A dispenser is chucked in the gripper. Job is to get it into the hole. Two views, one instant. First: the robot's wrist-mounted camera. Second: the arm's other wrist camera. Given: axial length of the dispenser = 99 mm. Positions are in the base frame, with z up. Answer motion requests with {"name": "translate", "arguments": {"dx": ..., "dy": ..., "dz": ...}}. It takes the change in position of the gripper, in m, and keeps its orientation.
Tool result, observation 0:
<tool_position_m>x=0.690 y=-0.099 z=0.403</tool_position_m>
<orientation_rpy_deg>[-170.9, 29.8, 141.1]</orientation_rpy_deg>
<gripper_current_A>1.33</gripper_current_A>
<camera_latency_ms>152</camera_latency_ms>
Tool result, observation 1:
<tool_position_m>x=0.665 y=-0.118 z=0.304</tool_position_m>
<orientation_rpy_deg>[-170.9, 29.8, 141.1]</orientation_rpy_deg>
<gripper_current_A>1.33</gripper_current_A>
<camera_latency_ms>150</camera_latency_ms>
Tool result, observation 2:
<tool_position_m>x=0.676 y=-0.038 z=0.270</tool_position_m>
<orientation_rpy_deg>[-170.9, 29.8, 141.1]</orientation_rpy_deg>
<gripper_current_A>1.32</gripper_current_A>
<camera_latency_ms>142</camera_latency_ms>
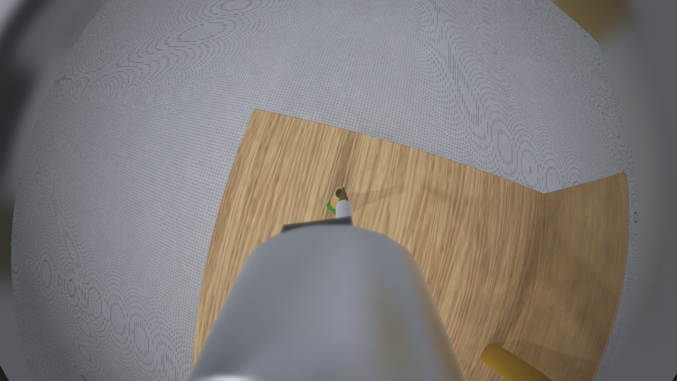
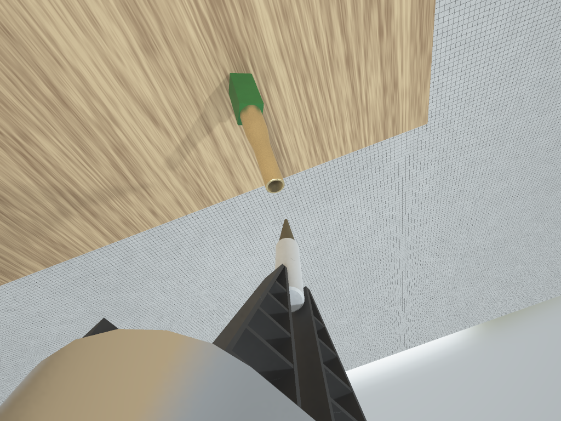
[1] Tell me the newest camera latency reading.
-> 142 ms
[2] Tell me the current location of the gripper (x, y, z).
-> x=0.676 y=-0.038 z=0.270
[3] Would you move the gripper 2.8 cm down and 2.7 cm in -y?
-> {"name": "translate", "arguments": {"dx": 0.000, "dy": -0.027, "dz": -0.028}}
